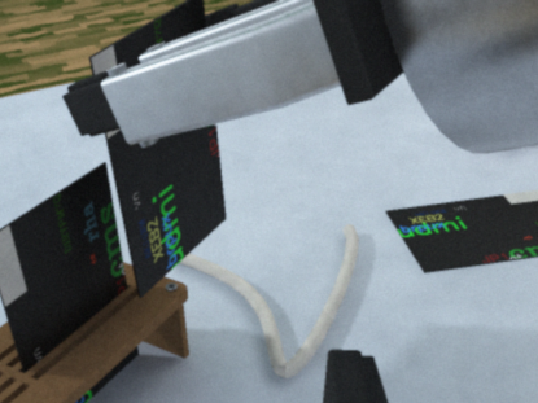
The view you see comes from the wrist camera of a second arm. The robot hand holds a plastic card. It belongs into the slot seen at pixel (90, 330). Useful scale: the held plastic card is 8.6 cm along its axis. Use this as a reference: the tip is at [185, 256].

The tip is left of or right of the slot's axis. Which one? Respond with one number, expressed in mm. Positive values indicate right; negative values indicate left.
37.4
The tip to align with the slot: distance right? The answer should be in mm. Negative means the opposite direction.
-37.4
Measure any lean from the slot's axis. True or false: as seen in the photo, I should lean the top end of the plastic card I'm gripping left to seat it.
False
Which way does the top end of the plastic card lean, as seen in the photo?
Left
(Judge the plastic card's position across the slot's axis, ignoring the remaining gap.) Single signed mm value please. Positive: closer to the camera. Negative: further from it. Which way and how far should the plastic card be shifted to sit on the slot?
19.9
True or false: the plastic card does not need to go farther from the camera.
True
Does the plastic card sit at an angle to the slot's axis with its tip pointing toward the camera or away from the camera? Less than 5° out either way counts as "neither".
neither
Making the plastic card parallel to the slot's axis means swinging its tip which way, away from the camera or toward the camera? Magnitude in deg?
2° toward
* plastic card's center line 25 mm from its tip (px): [176, 198]
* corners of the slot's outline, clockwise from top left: [30, 376], [137, 287], [143, 290], [37, 379]
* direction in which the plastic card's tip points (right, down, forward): [0.09, 0.76, 0.64]
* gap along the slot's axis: 11.5 mm
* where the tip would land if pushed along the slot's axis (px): [188, 281]
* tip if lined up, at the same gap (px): [85, 304]
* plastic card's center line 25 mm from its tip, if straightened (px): [178, 196]
